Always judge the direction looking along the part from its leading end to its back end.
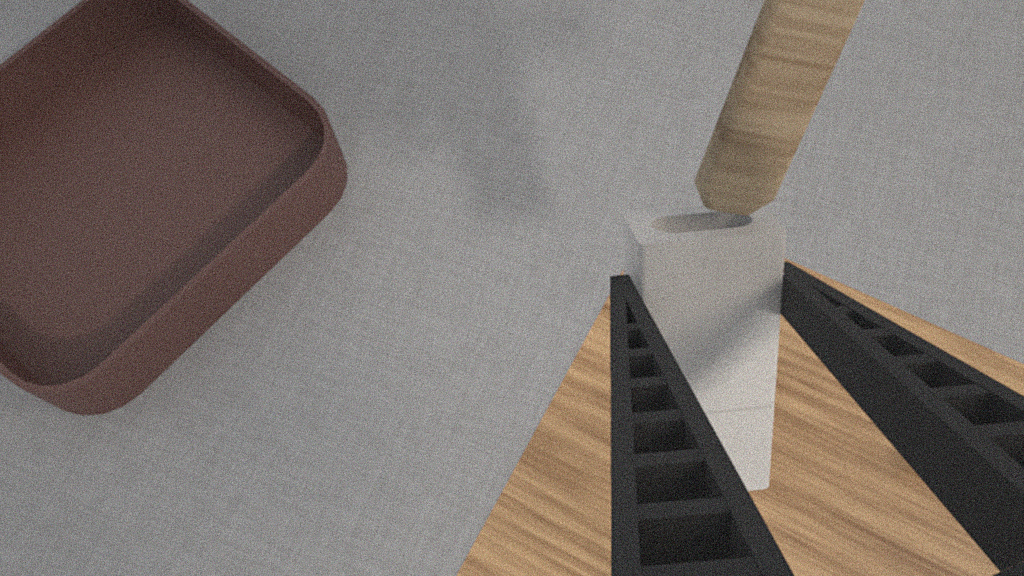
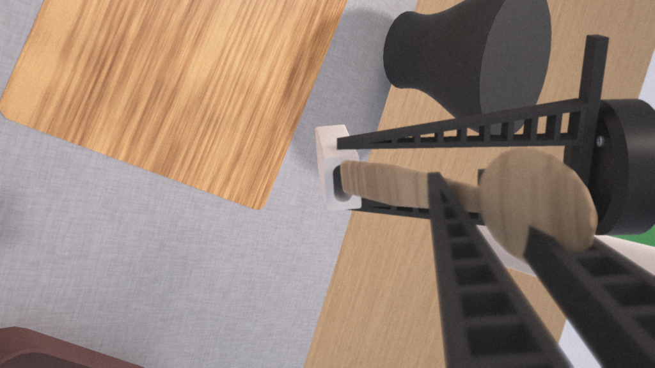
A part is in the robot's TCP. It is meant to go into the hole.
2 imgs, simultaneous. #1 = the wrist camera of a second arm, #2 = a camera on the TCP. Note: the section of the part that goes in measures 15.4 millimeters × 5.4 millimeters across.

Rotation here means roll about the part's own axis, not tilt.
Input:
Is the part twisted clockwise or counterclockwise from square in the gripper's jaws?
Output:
Clockwise
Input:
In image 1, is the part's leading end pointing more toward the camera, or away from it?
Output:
Away
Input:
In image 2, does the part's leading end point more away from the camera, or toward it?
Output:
Away
